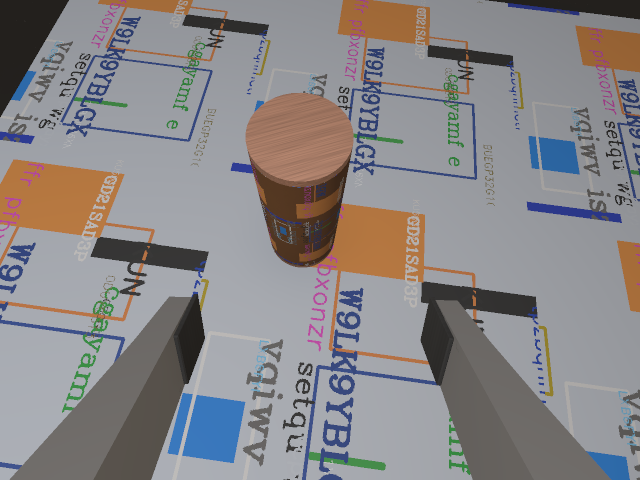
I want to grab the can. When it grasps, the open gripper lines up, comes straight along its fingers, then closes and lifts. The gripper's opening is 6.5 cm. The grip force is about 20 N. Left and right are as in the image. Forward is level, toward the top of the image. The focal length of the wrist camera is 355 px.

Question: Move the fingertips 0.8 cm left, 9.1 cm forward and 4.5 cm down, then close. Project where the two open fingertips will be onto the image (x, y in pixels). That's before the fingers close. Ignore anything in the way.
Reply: (232, 148) and (361, 151)

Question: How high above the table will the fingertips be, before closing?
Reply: 12.7 cm

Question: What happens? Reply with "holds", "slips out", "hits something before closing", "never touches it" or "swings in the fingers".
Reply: holds

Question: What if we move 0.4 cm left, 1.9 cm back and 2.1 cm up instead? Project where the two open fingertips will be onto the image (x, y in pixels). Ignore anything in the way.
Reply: (146, 387) and (444, 389)
